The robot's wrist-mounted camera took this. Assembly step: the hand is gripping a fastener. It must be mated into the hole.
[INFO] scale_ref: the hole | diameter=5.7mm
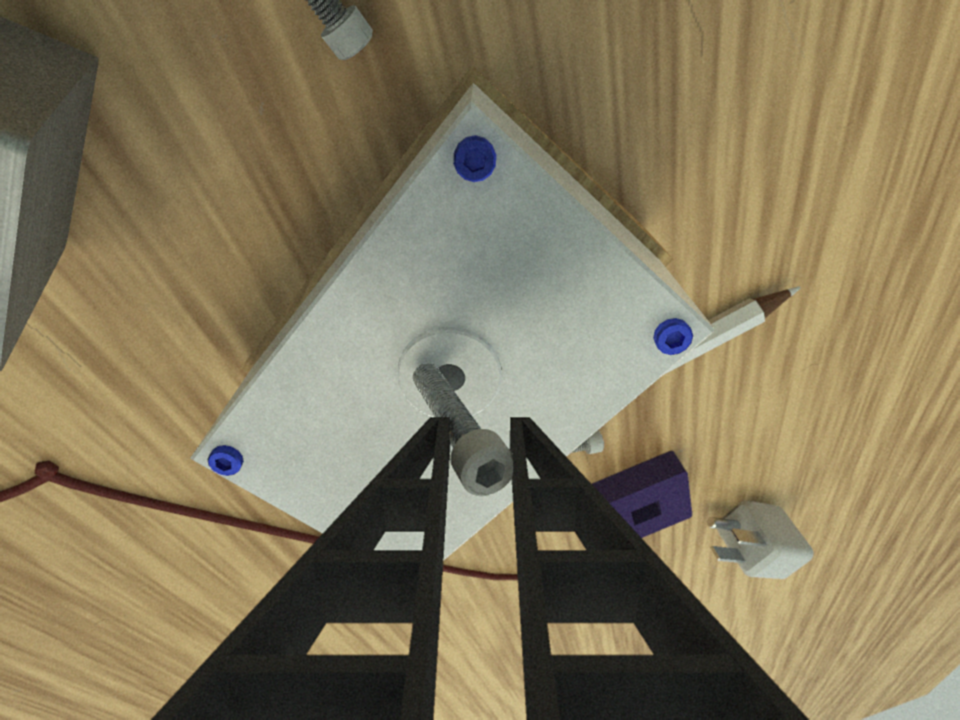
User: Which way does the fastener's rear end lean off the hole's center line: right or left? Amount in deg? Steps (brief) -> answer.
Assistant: Tip at (425, 375)
30 mm back along its center line: (489, 472)
If it were straight, that would be at (406, 494)
The difference has a component of 79.9 px right
At about 7.72 px/mm, that's 79.9 / 7.72 = 10.3 mm
Its rear end leans asin(10.3 / 30) = 20° that way, so its tip points left
Answer: right, 20°

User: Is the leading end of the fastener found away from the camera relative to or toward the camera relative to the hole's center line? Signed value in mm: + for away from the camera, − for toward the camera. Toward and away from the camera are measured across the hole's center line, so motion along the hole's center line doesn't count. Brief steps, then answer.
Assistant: Tip at (425, 375), hole at (449, 378)
Gap along the axis ≈ 1.9 mm
Pushed straight in, it lands at (426, 369)
Its miss has a component of 5.7 px toward the camera
Scale that way ≈ 4.85 px/mm
Offset = 5.7 / 4.85 = 1.2 mm
Answer: -1.2

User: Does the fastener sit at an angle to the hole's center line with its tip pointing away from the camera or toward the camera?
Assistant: away

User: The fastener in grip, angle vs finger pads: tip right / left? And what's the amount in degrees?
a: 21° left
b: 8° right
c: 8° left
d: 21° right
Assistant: a

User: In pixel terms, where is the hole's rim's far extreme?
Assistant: (447, 391)

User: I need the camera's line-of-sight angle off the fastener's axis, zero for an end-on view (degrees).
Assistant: 30°

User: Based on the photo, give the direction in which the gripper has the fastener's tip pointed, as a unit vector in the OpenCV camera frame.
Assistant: [-0.36, -0.40, 0.84]

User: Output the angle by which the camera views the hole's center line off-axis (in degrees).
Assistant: 31°

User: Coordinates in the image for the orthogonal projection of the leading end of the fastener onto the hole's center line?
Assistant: (448, 383)
